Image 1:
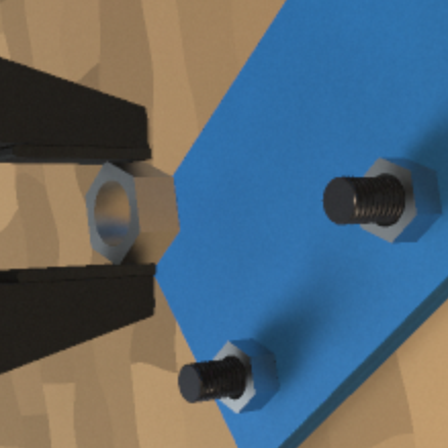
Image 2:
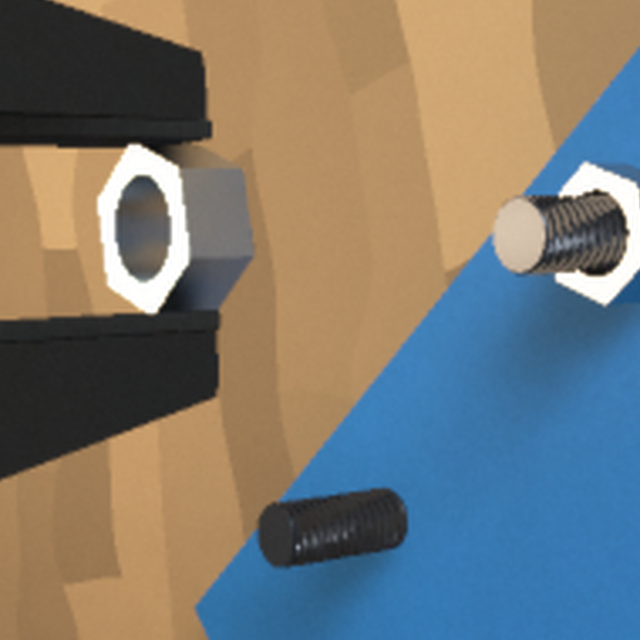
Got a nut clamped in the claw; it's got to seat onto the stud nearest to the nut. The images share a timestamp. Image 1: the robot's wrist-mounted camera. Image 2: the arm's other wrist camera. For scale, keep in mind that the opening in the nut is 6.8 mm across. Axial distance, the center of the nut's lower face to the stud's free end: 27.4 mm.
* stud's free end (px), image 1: (338, 200)
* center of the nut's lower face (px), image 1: (152, 212)
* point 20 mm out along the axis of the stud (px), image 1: (207, 202)
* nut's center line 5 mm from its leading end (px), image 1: (112, 213)
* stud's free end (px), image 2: (518, 235)
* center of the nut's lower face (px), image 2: (209, 227)
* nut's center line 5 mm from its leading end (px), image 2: (143, 228)
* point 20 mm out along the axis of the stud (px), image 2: (303, 241)
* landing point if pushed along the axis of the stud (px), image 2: (516, 221)
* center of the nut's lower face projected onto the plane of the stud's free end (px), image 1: (339, 209)
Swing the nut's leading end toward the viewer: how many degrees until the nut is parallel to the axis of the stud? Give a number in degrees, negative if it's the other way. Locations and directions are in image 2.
0
